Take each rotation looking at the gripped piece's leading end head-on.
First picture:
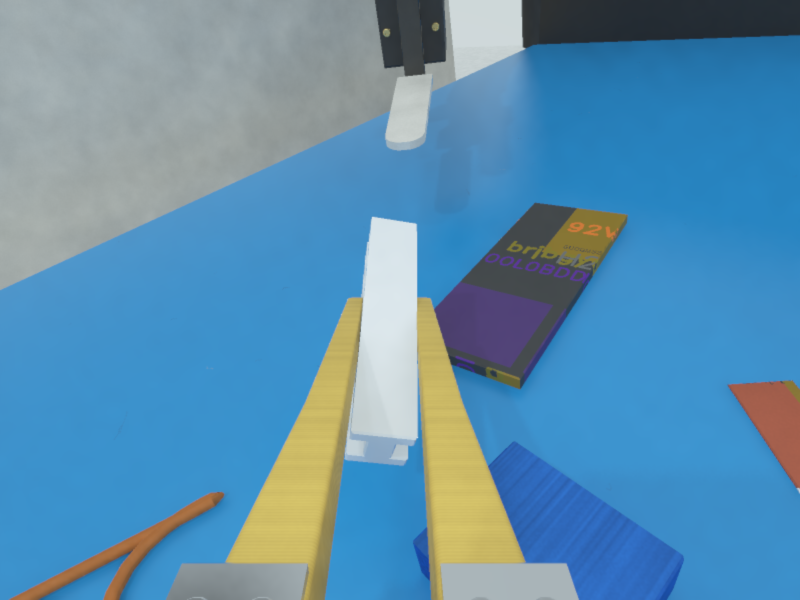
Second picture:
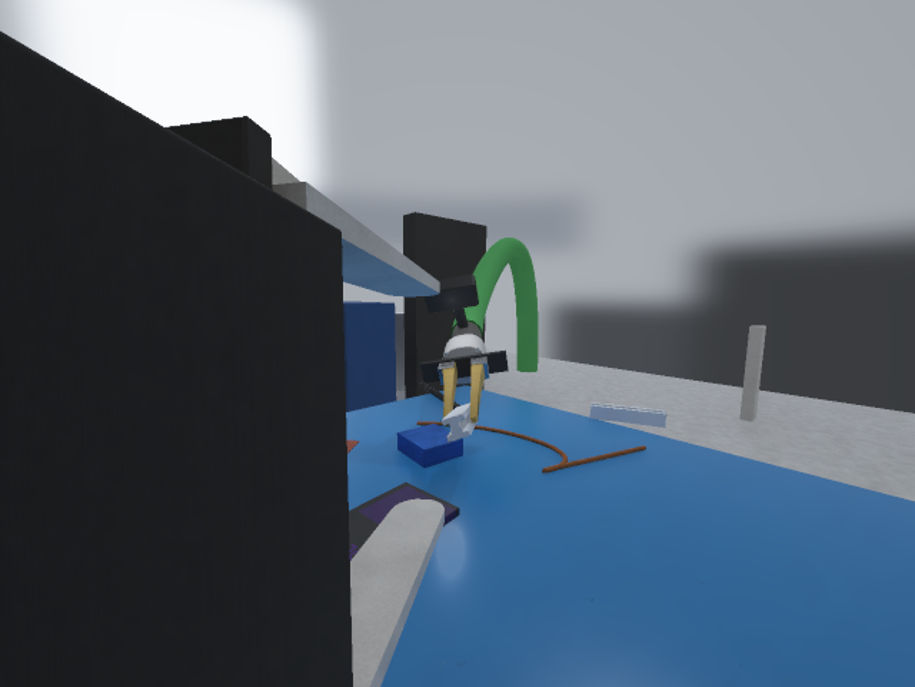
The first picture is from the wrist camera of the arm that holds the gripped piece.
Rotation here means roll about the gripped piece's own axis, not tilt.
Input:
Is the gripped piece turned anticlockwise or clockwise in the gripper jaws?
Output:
anticlockwise

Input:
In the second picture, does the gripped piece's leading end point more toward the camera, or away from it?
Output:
toward
